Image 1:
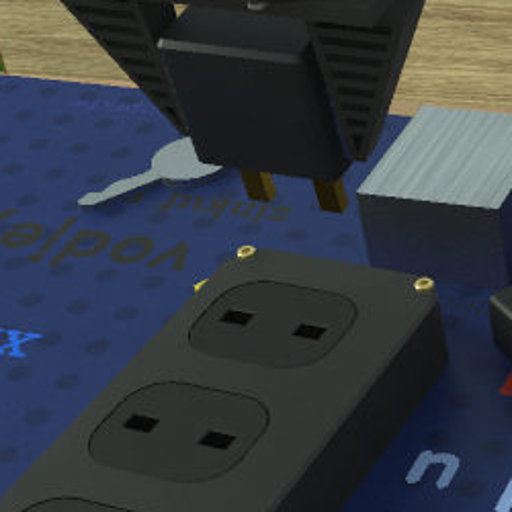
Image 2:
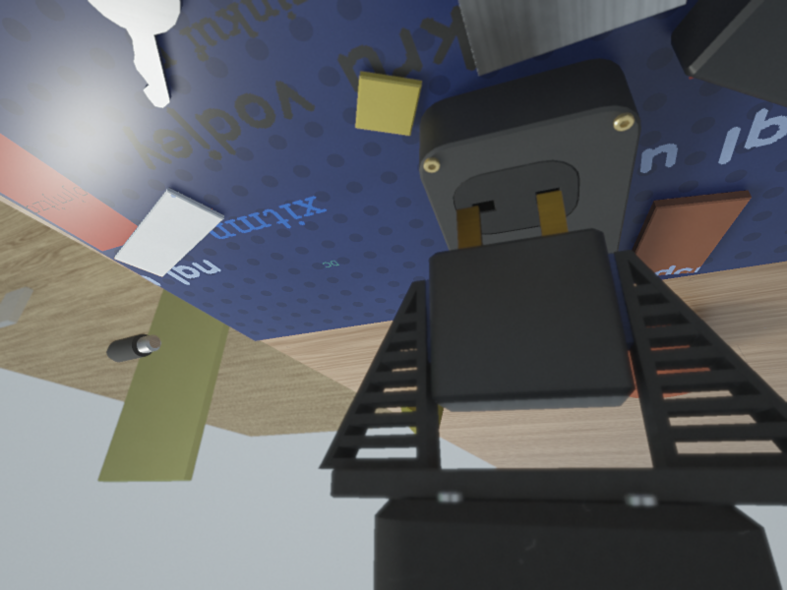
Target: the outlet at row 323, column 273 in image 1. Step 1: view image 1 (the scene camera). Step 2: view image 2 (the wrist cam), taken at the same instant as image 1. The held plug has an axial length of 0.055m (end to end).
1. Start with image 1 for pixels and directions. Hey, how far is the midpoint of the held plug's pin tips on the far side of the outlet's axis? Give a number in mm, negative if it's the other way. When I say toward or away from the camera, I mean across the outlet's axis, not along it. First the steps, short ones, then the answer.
Image 1: tip at (299, 203), outlet at (273, 323)
Image 2: tip at (507, 203), outlet at (515, 201)
Let g be the gap along the axis, d the offset away from image 1's camera, and s the offset to the right in image 1
s ≈ 13.6 mm
In image 1 it looks 29.3 mm out along the axis: 0.82 g + 0.57 d - 0.01 s = 29.3
In image 2 it looks 0.0 mm out along the axis: 0.76 g - 0.51 d - 0.4 s = 0.0
Solving: g = 21.3 mm, d = 21.0 mm
Answer: +21.0
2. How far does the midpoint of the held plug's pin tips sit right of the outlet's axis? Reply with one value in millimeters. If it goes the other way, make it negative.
+13.6
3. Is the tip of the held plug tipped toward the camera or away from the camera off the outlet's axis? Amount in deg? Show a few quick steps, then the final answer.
Tip at (299, 203)
50 mm back along its center line: (249, 46)
If it were straight, that would be at (262, 34)
The difference has a component of 7.8 px toward the camera
At about 1.86 px/mm, that's 7.8 / 1.86 = 4.2 mm
Its tail end leans asin(4.2 / 50) = 5° that way, so its tip points away from the camera
Answer: Away, 5°
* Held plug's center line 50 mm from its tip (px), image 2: (526, 381)
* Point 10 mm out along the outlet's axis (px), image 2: (518, 224)
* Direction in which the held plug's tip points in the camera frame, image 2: [0.01, -0.92, 0.38]
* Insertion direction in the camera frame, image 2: [0.04, -0.87, 0.48]
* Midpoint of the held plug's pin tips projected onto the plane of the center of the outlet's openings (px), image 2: (501, 149)
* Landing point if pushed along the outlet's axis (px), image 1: (313, 268)
